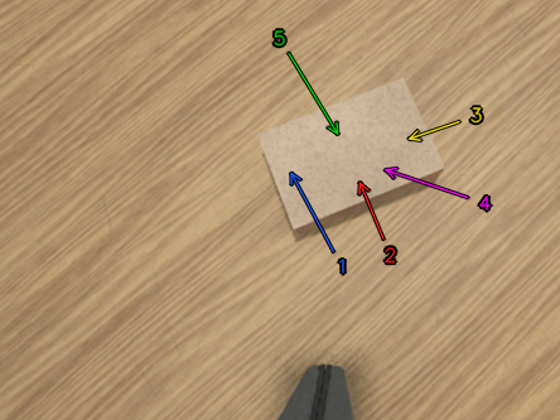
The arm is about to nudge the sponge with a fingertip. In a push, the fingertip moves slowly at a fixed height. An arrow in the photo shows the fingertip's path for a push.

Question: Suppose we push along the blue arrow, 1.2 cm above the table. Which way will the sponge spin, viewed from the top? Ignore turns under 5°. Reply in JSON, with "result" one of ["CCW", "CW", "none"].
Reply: {"result": "CW"}
